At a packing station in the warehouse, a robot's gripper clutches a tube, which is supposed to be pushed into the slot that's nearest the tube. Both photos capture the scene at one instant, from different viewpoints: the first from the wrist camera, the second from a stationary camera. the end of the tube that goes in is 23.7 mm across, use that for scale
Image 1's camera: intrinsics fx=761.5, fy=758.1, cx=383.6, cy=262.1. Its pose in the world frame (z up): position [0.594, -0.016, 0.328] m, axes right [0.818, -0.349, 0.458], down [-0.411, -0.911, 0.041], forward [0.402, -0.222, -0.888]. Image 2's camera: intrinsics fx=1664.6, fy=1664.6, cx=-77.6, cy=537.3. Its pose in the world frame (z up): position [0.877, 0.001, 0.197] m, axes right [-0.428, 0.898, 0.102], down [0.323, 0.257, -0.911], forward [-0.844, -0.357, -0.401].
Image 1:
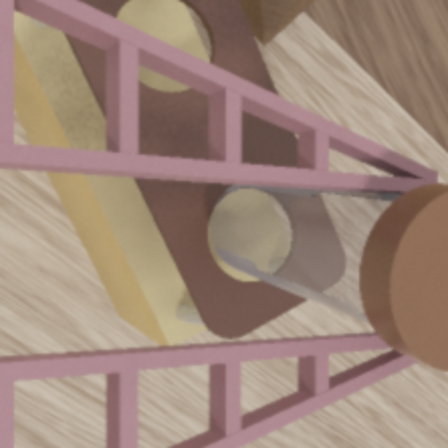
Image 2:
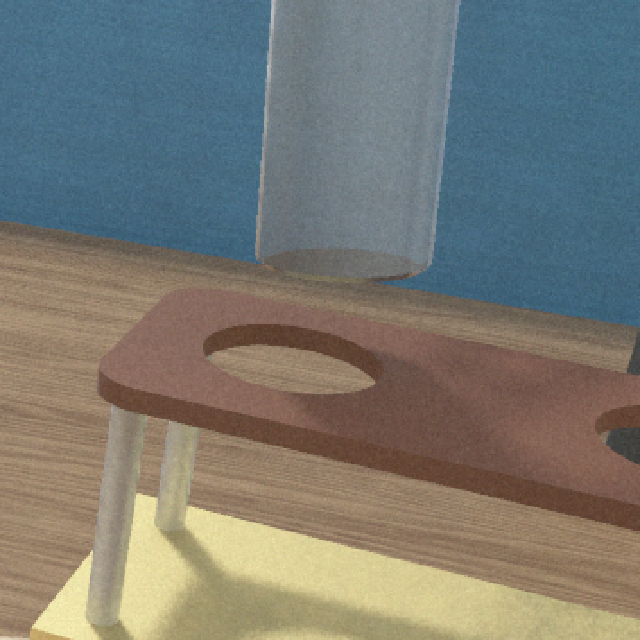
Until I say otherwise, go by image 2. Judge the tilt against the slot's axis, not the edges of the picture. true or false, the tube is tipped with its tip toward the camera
true
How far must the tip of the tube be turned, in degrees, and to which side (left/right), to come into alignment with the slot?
6 degrees, left
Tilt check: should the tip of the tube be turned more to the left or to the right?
left
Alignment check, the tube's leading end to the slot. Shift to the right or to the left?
left
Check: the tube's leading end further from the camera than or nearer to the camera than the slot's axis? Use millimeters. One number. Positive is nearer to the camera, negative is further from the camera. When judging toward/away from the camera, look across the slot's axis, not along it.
-3.1
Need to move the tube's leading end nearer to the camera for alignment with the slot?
yes
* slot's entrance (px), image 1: [253, 234]
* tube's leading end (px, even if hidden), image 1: [255, 225]
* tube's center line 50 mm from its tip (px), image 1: [351, 250]
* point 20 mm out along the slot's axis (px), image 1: [285, 232]
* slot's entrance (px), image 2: [292, 357]
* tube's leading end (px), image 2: [342, 264]
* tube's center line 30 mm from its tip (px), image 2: [361, 38]
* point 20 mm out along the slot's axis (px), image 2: [317, 219]
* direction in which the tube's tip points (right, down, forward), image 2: [0.01, 0.93, 0.38]
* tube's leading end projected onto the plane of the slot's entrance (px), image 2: [324, 354]
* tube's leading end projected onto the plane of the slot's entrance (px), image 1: [235, 227]
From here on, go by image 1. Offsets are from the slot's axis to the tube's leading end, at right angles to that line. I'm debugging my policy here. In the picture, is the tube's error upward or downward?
Upward
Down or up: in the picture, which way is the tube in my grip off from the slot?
up
